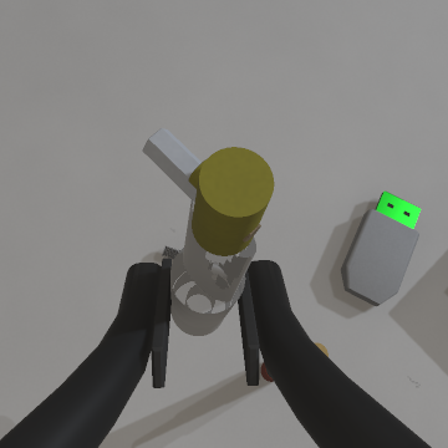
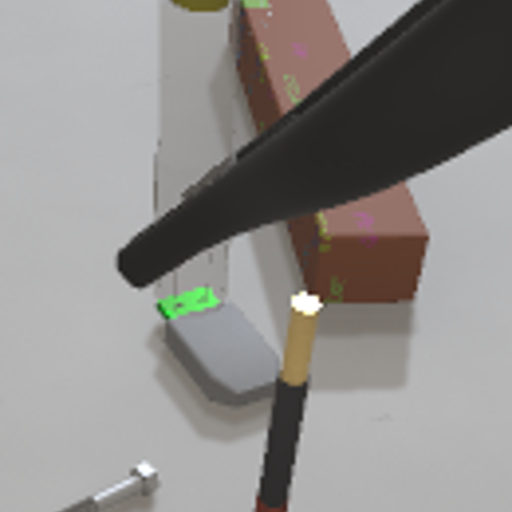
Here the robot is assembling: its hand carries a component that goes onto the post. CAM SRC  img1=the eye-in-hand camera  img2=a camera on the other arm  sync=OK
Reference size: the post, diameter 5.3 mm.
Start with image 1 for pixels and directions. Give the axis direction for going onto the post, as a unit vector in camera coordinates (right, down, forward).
[-0.09, 0.39, 0.92]
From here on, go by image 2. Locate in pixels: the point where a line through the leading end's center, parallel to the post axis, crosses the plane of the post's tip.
(184, 364)
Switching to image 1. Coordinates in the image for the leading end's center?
(198, 308)
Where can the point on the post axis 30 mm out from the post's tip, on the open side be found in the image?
(354, 342)
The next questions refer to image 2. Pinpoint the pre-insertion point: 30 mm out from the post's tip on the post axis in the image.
(329, 169)
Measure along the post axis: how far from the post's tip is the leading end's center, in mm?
15.0 mm
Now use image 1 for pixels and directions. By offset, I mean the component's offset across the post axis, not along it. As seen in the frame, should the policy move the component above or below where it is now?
Below
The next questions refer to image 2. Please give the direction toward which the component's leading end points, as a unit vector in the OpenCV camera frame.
[-0.10, 0.77, 0.63]
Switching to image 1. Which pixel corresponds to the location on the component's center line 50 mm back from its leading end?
(221, 232)
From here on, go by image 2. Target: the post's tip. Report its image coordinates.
(306, 303)
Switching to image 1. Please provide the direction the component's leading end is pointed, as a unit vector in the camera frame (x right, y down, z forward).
[-0.09, 0.45, 0.89]
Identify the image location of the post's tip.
(316, 354)
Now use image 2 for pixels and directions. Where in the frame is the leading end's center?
(191, 297)
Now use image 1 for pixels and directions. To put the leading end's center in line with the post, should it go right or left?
right
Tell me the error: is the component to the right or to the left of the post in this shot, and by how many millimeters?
To the left, 28.1 millimeters
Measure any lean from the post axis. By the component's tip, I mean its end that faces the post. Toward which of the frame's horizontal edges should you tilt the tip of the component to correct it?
Toward the top edge
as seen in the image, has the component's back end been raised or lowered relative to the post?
it's been raised.
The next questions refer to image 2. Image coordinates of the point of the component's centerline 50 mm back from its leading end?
(199, 19)
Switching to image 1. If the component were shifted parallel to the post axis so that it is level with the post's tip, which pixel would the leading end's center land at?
(194, 317)
